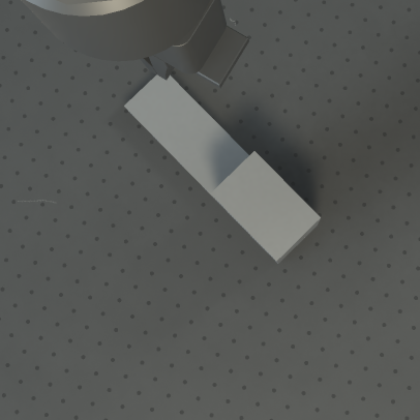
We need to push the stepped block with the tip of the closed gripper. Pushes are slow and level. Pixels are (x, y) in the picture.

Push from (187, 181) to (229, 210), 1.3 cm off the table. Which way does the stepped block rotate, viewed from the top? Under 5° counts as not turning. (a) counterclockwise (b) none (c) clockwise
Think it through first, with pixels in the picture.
In the picture, it goes mostly right.
The center of mass is at (251, 194).
The push's line passes below the center of mass.
Pushing right, below the center of mass, turns it counterclockwise.
Answer: a
